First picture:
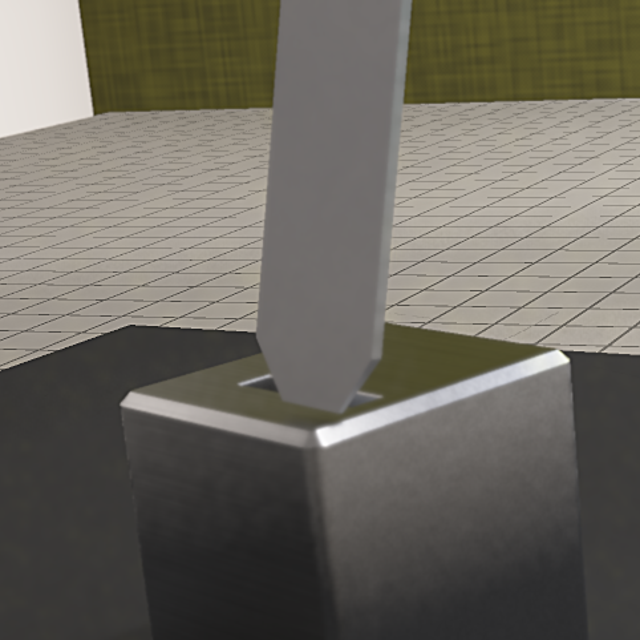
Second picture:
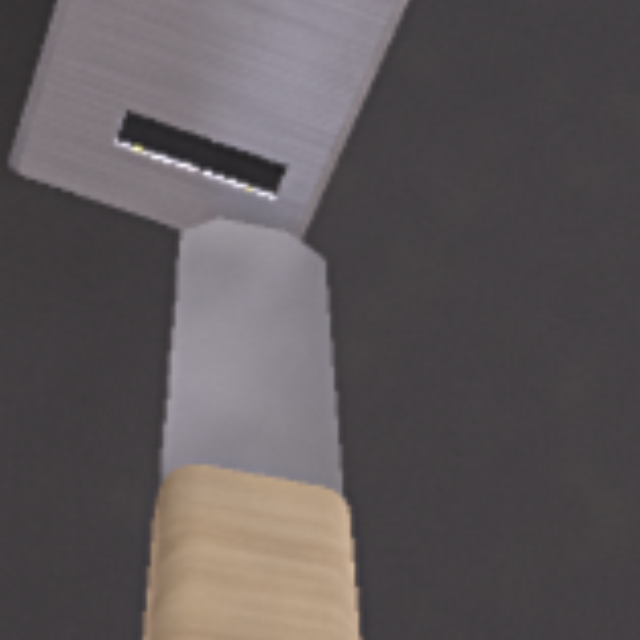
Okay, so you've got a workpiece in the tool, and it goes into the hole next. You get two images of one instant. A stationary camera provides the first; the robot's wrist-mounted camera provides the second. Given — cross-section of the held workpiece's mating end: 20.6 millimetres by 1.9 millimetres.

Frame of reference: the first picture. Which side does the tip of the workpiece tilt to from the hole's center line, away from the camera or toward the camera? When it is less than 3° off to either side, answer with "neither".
toward
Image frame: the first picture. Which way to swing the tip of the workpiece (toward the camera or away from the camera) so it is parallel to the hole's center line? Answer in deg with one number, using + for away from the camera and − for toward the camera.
5
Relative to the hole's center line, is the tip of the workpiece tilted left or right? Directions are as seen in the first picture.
left
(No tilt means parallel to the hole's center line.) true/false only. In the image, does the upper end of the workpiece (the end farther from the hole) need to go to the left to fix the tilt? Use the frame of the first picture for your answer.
true
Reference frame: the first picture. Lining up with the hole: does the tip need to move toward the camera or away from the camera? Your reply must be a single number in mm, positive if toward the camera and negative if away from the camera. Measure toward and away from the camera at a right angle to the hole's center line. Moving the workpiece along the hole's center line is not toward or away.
-13.5
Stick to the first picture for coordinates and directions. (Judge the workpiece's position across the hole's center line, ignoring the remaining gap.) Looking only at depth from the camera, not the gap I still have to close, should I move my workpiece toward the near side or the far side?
Toward the far side.
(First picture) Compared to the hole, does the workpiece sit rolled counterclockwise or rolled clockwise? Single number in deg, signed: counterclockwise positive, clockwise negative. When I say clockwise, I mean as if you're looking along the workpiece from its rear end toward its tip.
7
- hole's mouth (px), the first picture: (308, 390)
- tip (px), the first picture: (312, 406)
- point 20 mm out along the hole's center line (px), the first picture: (293, 249)
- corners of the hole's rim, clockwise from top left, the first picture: (239, 384), (269, 375), (381, 396), (351, 406)
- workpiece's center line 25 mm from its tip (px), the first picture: (327, 218)
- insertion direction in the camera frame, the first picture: [0.07, 0.96, 0.26]
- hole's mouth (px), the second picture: (201, 154)
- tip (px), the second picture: (252, 227)
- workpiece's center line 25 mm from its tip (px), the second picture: (252, 305)
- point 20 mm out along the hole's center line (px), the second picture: (182, 234)
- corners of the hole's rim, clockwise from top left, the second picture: (125, 110), (287, 167), (275, 197), (115, 141)
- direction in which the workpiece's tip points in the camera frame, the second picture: [0.00, -0.47, 0.88]
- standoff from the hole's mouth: 1.2 mm
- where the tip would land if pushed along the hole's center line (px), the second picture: (253, 223)
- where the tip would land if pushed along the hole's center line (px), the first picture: (313, 415)
